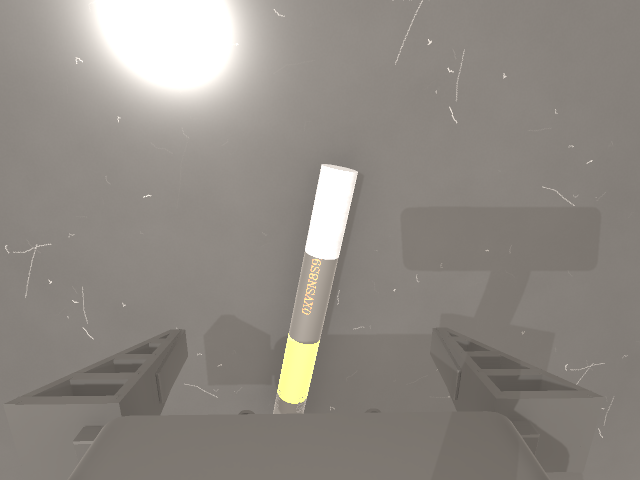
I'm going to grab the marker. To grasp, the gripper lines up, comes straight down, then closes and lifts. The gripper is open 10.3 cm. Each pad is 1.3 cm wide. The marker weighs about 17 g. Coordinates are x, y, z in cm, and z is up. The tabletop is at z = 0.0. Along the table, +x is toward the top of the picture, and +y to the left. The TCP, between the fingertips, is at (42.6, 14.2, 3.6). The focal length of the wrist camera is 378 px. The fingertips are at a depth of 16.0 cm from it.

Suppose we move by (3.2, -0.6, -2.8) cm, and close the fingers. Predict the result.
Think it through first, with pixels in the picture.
Open fingertips: (210, 247) and (430, 247)
Their height above the table: 0.7 cm
Way in: clear.
The fingers overlap it by 0.9 cm from their tips.
Width at the pads: 1.8 cm
Once gripped, the pads press on it head-on.
Weight: about 17 g
Center of mass: (310, 308), 3.1 cm horizontally from the middle of where it's gripped
The pads can hold that.
Answer: It's held firmly, and lifts cleanly.
